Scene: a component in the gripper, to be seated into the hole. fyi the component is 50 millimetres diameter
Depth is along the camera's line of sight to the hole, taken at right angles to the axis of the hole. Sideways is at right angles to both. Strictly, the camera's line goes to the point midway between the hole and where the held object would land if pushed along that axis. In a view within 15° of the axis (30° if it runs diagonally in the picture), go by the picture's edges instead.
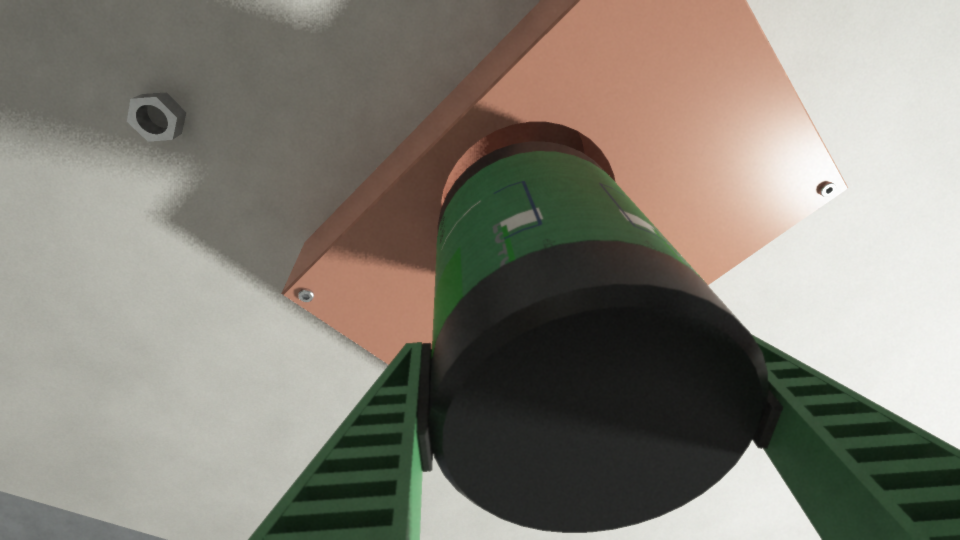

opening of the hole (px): [529, 210]
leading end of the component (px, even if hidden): [528, 229]
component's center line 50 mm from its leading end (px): [569, 347]
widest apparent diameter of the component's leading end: 169 px
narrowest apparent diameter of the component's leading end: 149 px
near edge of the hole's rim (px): [495, 130]
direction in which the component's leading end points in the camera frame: [-0.04, -0.48, 0.88]
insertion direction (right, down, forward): [-0.08, -0.50, 0.86]
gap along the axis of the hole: 10 mm
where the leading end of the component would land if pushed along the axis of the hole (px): [522, 215]
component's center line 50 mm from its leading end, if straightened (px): [579, 353]
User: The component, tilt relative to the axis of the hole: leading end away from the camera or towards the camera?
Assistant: away
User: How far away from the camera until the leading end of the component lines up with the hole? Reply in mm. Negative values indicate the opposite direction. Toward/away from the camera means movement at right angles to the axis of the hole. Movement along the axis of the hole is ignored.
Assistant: 0
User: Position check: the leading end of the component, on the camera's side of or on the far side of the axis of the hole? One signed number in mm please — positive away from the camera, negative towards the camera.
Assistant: 0
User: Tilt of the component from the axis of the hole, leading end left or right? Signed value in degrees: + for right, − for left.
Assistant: +1
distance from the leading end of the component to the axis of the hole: 2 mm
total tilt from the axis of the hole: 3 degrees
